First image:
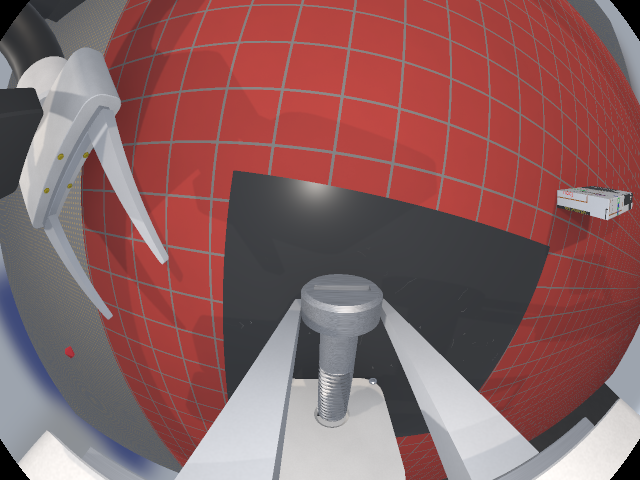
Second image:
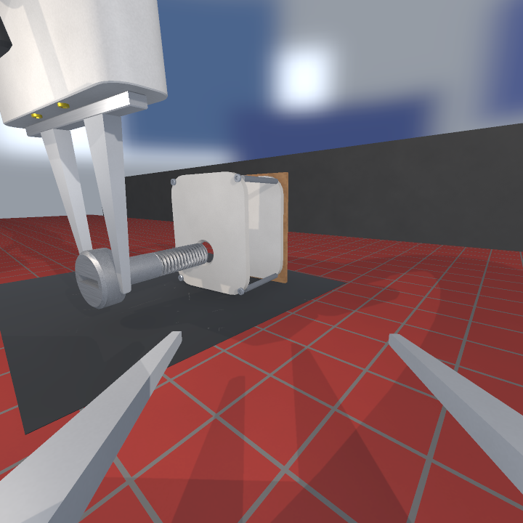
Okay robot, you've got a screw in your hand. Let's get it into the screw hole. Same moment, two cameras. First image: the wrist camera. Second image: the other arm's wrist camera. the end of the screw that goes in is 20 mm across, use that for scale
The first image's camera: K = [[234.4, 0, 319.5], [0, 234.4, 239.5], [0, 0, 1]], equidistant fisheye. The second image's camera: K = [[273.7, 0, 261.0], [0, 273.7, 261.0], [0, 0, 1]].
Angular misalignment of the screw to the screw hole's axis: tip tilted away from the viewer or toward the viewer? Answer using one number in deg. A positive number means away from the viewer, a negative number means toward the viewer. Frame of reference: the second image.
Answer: -1
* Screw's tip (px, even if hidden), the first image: [332, 410]
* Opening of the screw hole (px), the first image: [331, 413]
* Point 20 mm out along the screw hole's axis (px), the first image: [333, 397]
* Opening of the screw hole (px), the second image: [203, 252]
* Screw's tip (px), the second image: [200, 253]
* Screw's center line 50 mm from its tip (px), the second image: [152, 265]
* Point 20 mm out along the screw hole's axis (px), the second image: [186, 256]
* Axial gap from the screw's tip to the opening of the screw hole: 3.7 mm
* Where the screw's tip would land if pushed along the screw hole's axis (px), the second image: [203, 252]
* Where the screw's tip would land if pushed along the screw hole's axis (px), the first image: [331, 413]
